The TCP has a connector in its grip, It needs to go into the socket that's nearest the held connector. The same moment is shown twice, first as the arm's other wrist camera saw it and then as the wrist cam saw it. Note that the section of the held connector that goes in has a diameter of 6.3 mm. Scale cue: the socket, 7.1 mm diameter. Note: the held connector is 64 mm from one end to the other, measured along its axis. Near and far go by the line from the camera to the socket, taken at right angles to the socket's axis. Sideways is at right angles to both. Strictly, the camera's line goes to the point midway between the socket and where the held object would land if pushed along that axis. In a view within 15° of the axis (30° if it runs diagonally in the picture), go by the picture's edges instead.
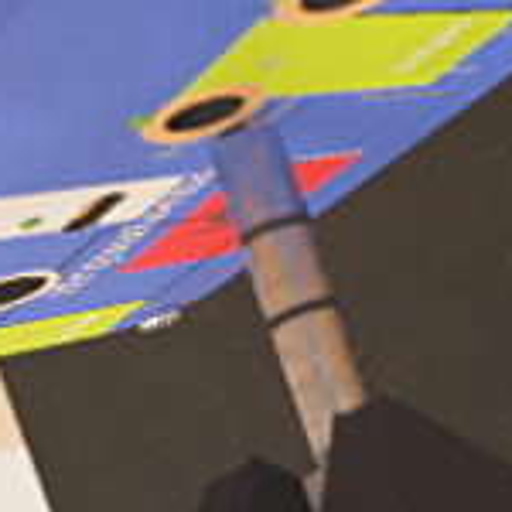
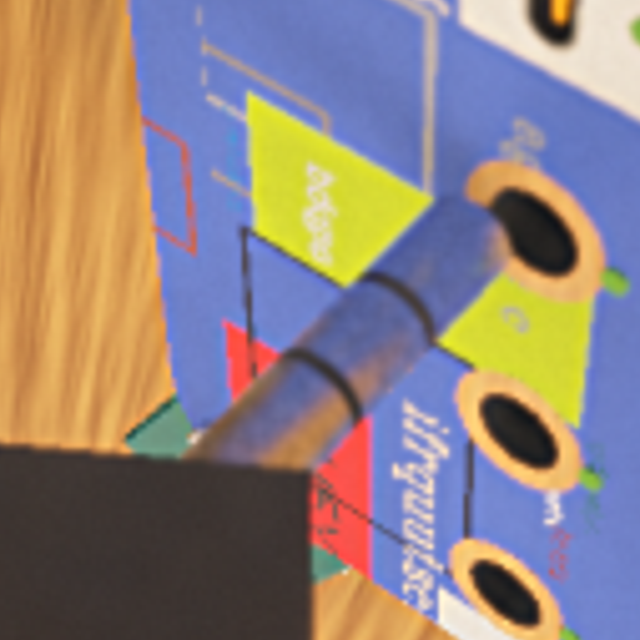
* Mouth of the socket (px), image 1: [204, 113]
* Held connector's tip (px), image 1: [240, 132]
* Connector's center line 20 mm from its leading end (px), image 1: [318, 349]
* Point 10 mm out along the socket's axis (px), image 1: [247, 222]
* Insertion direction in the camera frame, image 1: [-0.38, -0.92, 0.12]
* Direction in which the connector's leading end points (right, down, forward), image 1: [-0.36, -0.92, 0.15]
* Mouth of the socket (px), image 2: [534, 232]
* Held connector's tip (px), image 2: [478, 225]
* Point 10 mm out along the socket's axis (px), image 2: [438, 326]
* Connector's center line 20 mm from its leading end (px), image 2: [284, 427]
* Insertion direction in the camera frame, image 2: [0.61, -0.59, 0.53]
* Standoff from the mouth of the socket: 1.9 mm
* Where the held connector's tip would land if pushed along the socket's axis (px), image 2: [496, 208]
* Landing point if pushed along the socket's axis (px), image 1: [232, 112]
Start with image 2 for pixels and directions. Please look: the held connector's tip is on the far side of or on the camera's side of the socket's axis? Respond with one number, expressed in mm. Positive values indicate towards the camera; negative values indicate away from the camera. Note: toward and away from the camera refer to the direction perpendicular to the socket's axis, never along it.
-1.2
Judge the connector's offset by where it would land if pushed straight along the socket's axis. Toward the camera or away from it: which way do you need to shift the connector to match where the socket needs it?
Toward
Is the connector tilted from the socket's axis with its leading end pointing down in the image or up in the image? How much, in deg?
Up, 2 degrees
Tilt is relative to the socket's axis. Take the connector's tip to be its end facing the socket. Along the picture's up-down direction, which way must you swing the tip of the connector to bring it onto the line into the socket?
Downward
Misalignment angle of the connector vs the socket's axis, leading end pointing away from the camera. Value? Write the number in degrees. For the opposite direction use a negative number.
1
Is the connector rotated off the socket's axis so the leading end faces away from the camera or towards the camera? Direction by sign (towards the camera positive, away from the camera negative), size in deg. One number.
-1
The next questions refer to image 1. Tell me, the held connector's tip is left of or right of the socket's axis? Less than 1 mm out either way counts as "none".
Right
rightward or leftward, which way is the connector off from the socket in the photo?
rightward
